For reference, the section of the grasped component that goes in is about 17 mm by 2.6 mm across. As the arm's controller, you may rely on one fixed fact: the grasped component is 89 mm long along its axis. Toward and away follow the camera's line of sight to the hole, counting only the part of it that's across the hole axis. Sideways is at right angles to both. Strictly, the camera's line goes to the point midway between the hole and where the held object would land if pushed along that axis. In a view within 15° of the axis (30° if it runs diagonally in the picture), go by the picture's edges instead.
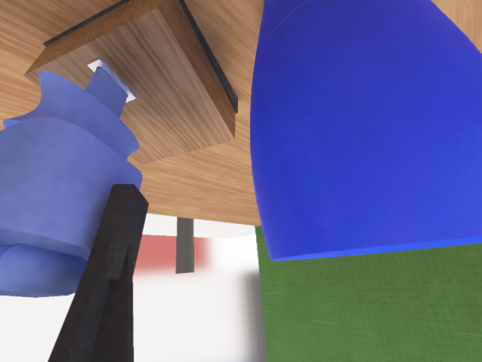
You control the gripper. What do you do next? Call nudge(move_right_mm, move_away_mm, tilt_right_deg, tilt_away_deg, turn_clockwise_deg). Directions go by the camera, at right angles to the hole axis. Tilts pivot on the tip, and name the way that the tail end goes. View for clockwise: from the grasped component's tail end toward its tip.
nudge(0.0, 0.0, 0, 0, 0)
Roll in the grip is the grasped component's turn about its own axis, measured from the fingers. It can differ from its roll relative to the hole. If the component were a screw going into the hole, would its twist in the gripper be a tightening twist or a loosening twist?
It would be a loosening twist of 21 degrees.
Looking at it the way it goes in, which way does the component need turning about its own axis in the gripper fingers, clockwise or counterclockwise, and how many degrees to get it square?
21° clockwise
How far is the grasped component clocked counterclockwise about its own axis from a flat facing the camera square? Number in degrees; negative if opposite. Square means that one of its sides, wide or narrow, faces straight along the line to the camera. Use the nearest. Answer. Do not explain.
-28
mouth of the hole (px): (113, 83)
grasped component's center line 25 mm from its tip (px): (96, 121)
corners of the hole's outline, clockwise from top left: (95, 68), (100, 65), (129, 96), (124, 98)
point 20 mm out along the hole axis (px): (100, 112)
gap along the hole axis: 0.2 mm
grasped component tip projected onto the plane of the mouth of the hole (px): (113, 83)
